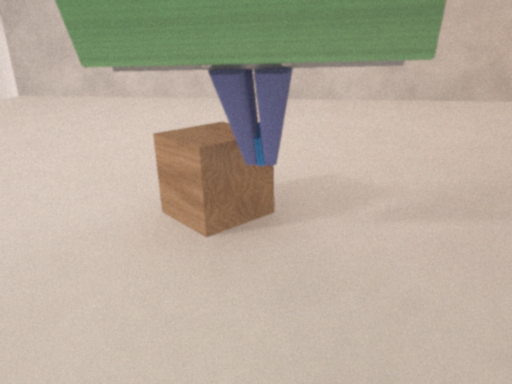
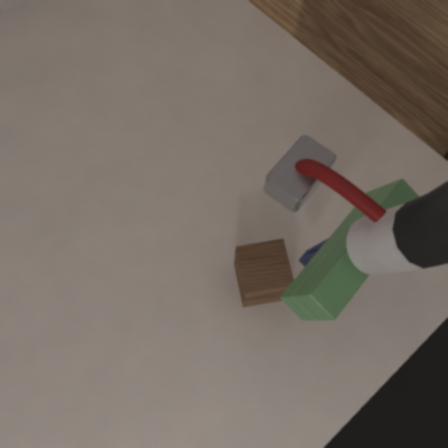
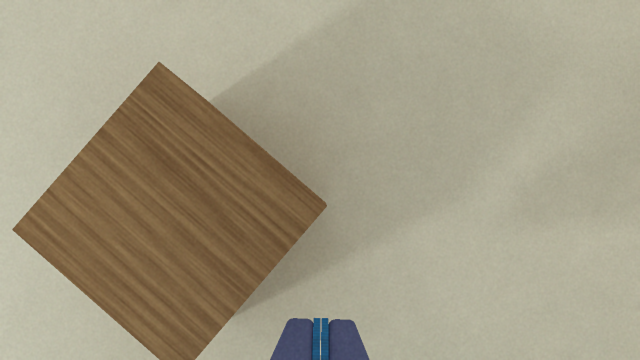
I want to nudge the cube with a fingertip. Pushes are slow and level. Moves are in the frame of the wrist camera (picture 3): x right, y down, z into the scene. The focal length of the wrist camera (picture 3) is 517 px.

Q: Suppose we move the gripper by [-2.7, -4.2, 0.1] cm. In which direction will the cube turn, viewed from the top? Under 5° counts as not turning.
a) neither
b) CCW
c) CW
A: b

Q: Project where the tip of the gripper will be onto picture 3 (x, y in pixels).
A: [213, 172]

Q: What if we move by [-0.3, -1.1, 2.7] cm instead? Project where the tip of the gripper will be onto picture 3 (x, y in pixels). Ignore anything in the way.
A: [309, 276]

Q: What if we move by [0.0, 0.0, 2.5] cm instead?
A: [320, 316]
